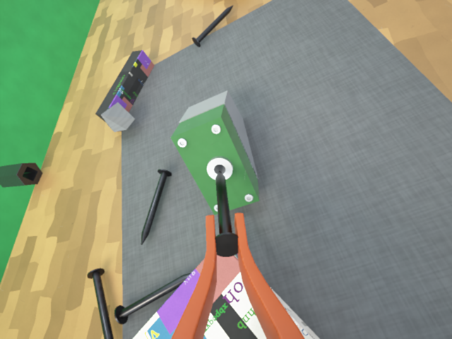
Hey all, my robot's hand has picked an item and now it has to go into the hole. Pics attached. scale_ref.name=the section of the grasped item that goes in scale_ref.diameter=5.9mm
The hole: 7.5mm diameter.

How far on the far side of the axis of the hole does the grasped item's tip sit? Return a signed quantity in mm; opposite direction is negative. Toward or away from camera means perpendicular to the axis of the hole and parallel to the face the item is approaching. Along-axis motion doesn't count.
0.2
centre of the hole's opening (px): x=219, y=169
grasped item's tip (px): x=219, y=171
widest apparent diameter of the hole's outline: 12 px
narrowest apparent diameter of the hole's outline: 10 px
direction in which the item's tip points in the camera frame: [-0.07, -0.48, 0.88]
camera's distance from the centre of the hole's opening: 17.0 cm
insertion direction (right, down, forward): [0.06, -0.48, 0.88]
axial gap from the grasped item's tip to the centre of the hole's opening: 1.8 mm
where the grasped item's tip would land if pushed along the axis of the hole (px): x=219, y=169
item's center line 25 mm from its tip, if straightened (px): x=216, y=193
